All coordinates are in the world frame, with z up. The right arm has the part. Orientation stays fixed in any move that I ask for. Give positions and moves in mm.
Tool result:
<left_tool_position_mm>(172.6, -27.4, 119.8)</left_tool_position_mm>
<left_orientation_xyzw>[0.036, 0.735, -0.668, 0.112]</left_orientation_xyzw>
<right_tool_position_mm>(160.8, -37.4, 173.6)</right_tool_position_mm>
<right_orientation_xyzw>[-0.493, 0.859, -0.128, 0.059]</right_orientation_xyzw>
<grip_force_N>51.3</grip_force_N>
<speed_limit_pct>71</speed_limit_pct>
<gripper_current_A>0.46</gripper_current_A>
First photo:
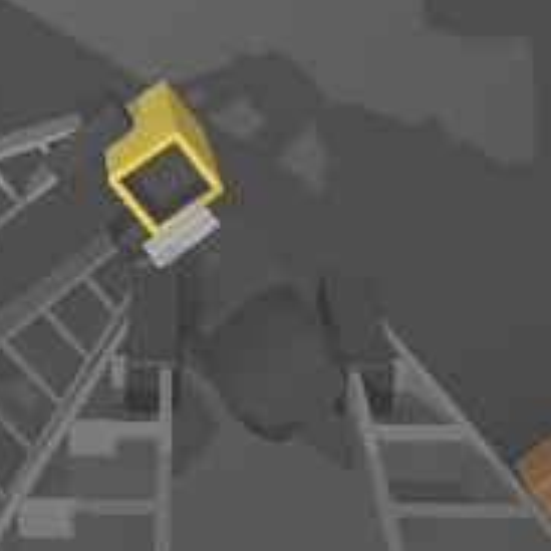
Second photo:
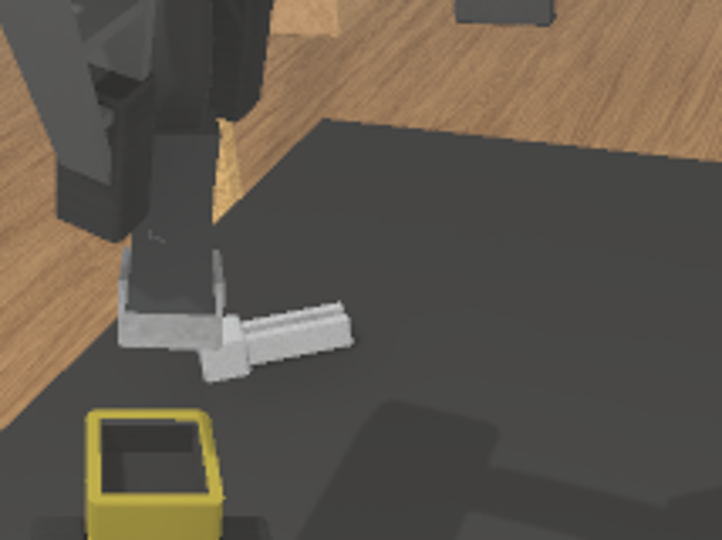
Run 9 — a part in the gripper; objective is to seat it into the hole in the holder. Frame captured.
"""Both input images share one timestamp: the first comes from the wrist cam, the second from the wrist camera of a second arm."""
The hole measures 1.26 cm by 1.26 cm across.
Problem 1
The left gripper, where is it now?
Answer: (172.6, -27.4, 119.8)
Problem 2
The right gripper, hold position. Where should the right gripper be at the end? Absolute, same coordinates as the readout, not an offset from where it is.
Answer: (160.8, -37.4, 173.6)
